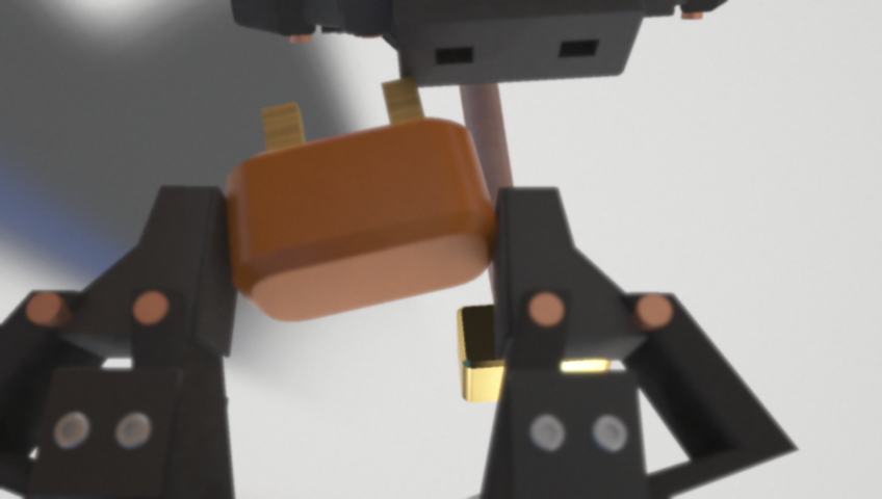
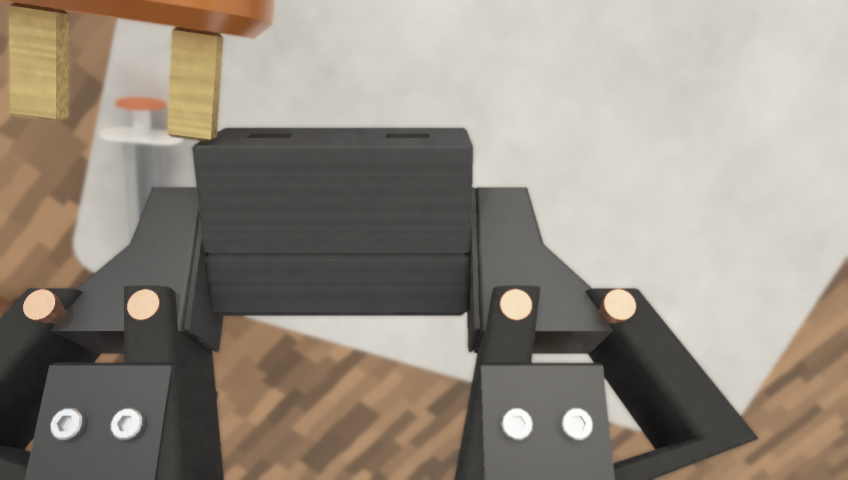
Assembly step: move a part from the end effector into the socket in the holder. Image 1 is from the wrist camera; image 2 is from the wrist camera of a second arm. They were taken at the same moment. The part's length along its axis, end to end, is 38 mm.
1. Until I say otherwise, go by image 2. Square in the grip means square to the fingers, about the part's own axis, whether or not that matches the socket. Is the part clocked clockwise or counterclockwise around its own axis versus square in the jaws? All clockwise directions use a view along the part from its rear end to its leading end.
counterclockwise

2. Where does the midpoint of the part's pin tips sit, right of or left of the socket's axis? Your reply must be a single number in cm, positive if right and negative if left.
-3.3

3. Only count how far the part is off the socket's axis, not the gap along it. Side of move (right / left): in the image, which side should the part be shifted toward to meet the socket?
Right

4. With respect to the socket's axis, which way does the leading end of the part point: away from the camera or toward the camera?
toward

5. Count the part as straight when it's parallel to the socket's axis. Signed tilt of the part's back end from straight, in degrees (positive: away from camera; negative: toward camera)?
+2°

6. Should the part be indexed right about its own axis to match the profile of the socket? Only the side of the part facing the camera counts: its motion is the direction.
no
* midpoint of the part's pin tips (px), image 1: (340, 97)
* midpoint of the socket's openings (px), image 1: (516, 52)
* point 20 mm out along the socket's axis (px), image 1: (530, 148)
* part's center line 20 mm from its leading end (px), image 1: (356, 186)
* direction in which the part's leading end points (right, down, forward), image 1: [-0.21, -0.86, 0.46]
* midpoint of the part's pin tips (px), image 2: (117, 128)
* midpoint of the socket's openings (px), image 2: (339, 135)
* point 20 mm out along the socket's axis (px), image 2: (333, 3)
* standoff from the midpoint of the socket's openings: 0.2 cm
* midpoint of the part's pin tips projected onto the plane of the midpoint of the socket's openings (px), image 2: (119, 143)
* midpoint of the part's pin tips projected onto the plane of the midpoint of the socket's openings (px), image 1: (340, 87)
